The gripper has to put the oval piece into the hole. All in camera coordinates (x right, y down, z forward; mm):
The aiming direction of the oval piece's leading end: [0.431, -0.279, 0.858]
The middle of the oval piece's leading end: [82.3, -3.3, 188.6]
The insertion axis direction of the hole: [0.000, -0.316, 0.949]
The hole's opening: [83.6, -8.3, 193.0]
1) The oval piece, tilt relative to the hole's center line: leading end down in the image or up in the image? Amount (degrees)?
0 deg

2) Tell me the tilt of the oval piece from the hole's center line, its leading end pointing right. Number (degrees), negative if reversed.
26

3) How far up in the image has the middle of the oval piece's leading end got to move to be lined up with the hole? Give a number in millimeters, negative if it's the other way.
3

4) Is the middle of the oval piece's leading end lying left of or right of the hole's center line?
Left
